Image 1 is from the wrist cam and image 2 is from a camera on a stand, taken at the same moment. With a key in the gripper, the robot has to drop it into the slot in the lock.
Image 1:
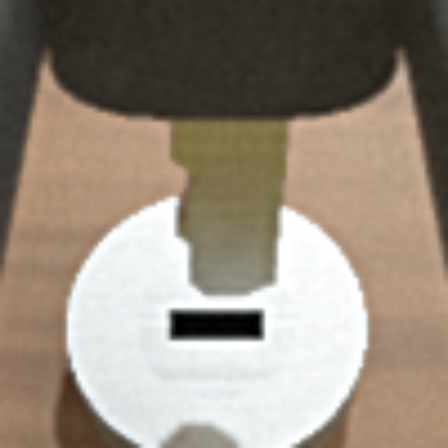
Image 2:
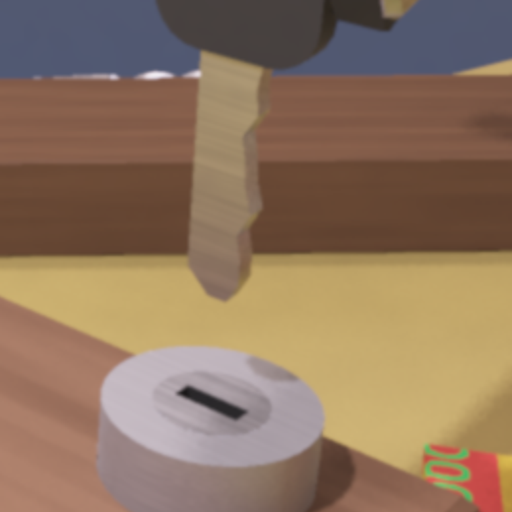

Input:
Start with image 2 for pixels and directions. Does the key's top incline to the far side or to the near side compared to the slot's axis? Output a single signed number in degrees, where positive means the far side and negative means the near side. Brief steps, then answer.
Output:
If it were straight, the key would be seen about 62° from end-on
It's seen about 60° from end-on
Its top leans 62 - 60 = 2° to the near side, so its tip points to the far side
Final answer: -2

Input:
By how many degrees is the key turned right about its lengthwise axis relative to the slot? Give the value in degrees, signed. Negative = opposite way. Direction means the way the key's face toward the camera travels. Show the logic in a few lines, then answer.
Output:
Across its tip, its midline runs from (213, 291) to (231, 298)
Matched to the slot, that would run from (213, 291) to (231, 298)
So it's rolled about 0°
Final answer: 0

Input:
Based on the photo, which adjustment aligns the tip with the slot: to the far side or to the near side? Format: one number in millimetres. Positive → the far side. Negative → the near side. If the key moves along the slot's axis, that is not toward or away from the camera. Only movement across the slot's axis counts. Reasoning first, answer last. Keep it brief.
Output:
Image 2: tip at (222, 294), slot at (211, 402)
Image 1: tip at (224, 284), slot at (216, 324)
Let g be the gap along the axis, d the offset away from image 2's camera, and s the offset to the right in image 2
s ≈ 0.1 mm
In image 2 it looks 12.9 mm out along the axis: 0.85 g + 0.53 d = 12.9
In image 1 it looks 3.4 mm out along the axis: 0.33 g - 0.83 d - 0.45 s = 3.4
Solving: g = 14.2 mm, d = 1.5 mm
Final answer: -1.5

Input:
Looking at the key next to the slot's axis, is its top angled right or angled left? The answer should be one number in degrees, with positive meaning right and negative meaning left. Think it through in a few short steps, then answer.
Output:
Tip at (222, 294)
30 mm back along its center line: (239, 63)
If it were straight, that would be at (244, 60)
The difference has a component of 5.2 px left
At about 9.09 px/mm, that's 5.2 / 9.09 = 0.6 mm
Its top leans asin(0.6 / 30) = 1° that way, so its tip points right
Final answer: -1
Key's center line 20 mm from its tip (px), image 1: (224, 174)
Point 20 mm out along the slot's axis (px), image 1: (215, 243)
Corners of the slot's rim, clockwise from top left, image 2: (174, 394), (188, 384), (249, 411), (236, 421)
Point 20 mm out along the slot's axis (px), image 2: (225, 257)
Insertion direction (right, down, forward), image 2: [0.00, 0.92, 0.39]
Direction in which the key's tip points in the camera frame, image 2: [0.03, 0.91, 0.41]
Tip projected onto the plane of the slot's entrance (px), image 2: (212, 396)
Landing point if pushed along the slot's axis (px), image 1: (224, 338)
